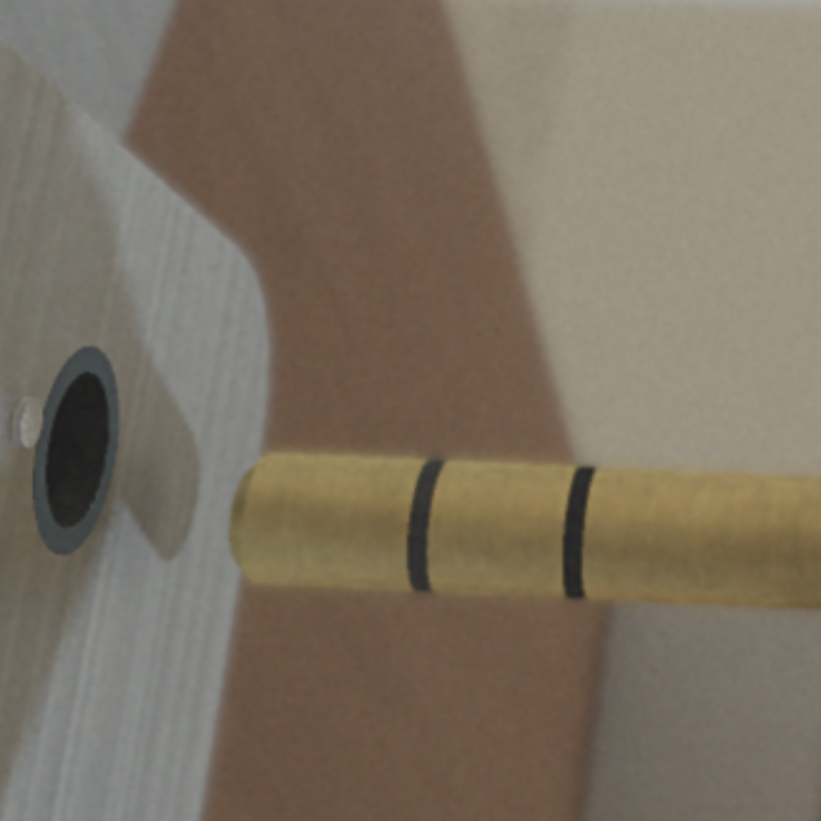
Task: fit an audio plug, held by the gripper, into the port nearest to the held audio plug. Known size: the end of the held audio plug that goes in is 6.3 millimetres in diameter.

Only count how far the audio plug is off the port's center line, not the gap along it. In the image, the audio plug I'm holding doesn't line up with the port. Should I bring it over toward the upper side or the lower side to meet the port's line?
upper
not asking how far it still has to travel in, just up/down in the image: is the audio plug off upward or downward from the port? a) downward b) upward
a
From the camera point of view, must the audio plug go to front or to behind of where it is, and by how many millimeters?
To front, 15 mm
